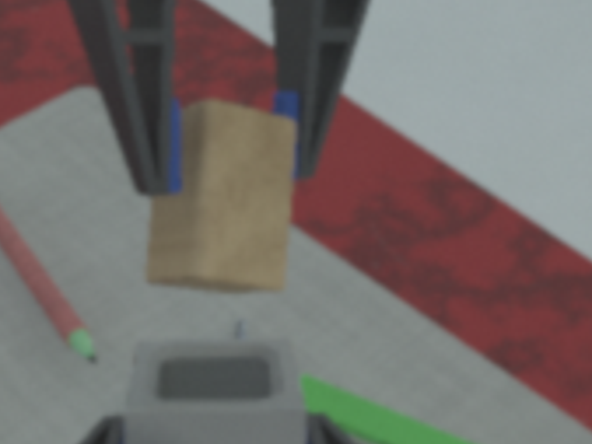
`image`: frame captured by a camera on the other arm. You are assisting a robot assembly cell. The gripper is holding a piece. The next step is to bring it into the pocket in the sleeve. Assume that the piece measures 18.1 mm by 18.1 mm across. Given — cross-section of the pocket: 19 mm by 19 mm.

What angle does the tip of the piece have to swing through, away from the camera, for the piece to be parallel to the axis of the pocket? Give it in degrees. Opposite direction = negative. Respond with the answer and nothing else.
24

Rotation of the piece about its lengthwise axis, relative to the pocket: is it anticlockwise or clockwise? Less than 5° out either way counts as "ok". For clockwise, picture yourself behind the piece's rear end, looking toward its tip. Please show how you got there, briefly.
Across its tip, its midline runs from x=168, y=281 to x=256, y=292
Matched to the pocket, that would run from x=161, y=283 to x=266, y=290
So it's rolled about 33° anticlockwise
Answer: anticlockwise

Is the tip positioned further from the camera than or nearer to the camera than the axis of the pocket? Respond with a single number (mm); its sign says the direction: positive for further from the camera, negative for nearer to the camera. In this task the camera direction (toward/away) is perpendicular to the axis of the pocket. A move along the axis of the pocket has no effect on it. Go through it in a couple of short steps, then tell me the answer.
Tip at x=213, y=287, pocket at x=214, y=370
Gap along the axis ≈ 13.5 mm
Pushed straight in, it lands at x=215, y=362
Its miss has a component of 8.0 px further from the camera
Scale that way ≈ 2.45 px/mm
Offset = 8.0 / 2.45 = 3.3 mm
Answer: 3.3

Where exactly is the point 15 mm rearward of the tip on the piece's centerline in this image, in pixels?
x=220, y=196

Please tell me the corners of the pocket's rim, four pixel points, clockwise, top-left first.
x=159, y=348, x=267, y=347, x=275, y=394, x=153, y=396

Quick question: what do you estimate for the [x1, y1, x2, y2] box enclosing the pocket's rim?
[153, 347, 275, 396]

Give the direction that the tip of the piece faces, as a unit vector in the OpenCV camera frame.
[-0.07, 1.00, -0.04]

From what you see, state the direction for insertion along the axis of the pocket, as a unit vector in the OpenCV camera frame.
[0.02, 0.93, 0.37]

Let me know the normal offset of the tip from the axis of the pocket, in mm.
3.3

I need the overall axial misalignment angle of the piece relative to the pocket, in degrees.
25
